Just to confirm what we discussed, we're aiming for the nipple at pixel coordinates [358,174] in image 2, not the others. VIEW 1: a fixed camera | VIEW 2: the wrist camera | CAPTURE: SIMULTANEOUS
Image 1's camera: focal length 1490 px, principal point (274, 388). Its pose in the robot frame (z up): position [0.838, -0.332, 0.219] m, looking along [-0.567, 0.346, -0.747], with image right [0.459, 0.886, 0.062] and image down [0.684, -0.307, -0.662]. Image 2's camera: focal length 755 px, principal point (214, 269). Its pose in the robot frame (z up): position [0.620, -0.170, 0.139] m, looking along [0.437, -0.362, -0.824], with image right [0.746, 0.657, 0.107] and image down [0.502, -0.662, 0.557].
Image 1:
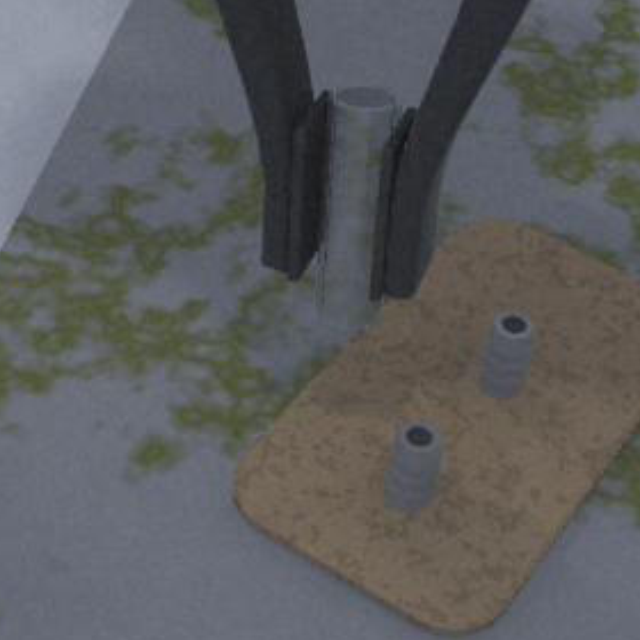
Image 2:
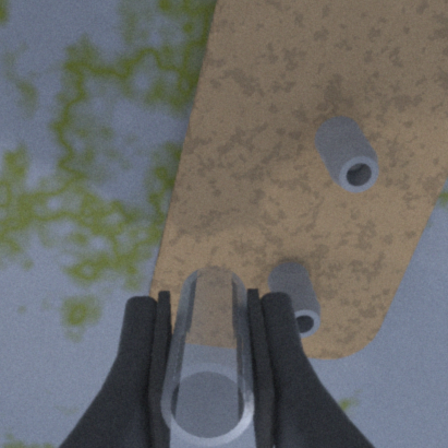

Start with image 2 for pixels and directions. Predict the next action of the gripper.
Tilt the held tube's back end 17° away from the camera, pivoting on its leading end. Shift the held tube 32.3 mm right and 9.0 mm toward the camera. Then slide it straight on.
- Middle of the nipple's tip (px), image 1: (514, 324)
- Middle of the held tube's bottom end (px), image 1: (347, 316)
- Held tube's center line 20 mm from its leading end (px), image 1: (356, 214)
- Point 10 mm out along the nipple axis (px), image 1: (523, 286)
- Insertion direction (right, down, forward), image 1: [-0.06, 0.66, 0.75]
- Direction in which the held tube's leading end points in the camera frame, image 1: [-0.05, 0.86, 0.51]
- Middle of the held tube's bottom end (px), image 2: (213, 297)
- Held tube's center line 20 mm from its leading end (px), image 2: (211, 340)
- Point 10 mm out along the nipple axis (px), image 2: (374, 201)
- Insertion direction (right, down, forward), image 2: [-0.11, -0.56, 0.82]
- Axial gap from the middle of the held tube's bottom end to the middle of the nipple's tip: 8.3 mm
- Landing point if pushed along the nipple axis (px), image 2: (208, 271)
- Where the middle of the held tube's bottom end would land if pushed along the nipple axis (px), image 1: (343, 348)
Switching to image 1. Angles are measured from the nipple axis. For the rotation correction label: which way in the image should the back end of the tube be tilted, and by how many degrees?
Right, 4°
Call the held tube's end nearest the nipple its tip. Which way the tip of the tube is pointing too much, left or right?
It points too much to the right.
